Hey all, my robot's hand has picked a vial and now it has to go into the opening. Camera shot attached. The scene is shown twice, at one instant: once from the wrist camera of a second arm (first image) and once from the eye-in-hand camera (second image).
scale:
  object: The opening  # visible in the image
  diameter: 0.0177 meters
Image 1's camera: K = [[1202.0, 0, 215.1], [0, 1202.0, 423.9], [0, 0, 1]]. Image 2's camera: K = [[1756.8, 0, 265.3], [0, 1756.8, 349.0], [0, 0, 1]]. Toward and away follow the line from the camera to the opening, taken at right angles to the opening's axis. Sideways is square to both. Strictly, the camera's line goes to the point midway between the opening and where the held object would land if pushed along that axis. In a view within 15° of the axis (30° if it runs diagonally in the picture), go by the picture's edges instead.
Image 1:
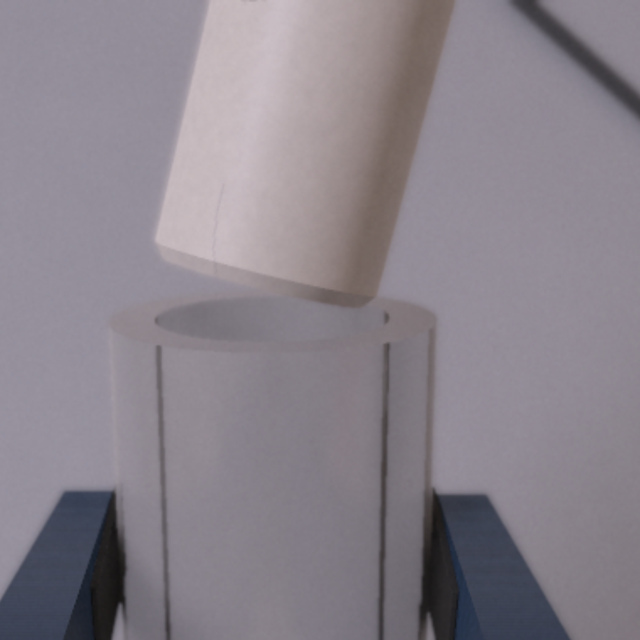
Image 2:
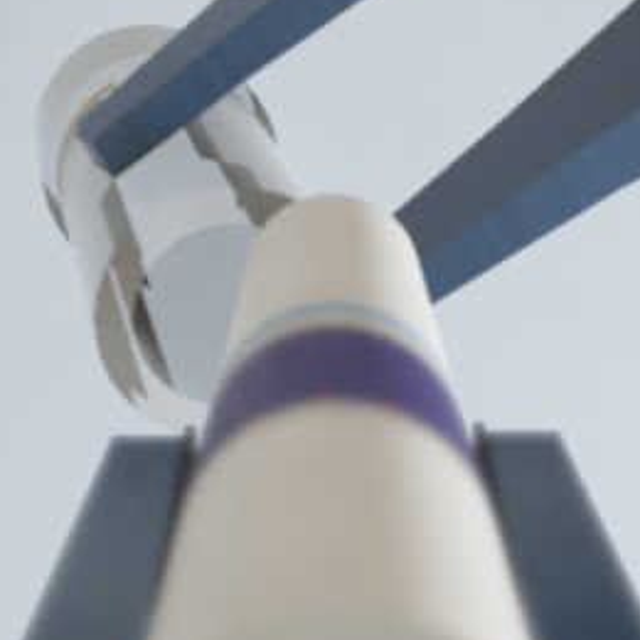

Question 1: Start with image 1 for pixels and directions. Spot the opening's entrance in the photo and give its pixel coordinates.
(271, 317)
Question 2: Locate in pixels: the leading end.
(262, 282)
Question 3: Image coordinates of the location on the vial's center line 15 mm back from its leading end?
(318, 55)
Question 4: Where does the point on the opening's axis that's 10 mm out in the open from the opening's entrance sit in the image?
(270, 182)
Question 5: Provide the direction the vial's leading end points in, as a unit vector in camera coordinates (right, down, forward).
[-0.24, 0.95, 0.19]
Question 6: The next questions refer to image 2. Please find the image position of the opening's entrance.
(229, 315)
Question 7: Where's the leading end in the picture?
(332, 276)
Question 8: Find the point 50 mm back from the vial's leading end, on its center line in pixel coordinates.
(334, 425)
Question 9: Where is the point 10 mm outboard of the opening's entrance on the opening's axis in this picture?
(247, 356)
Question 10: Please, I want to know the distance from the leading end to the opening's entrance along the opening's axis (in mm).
4 mm
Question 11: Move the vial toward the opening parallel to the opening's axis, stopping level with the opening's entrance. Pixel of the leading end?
(321, 261)
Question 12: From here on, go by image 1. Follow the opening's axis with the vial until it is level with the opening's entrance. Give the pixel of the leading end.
(262, 344)
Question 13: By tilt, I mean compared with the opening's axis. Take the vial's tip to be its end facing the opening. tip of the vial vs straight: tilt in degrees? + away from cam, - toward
-5°
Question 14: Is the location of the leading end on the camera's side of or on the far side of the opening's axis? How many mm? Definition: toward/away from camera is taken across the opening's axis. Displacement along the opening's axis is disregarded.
camera's side, 10 mm
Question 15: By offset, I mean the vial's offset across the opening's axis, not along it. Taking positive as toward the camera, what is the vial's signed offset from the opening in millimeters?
+10 mm
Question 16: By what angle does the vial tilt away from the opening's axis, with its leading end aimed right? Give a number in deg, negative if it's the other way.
-15
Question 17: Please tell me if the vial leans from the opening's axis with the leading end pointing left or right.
left
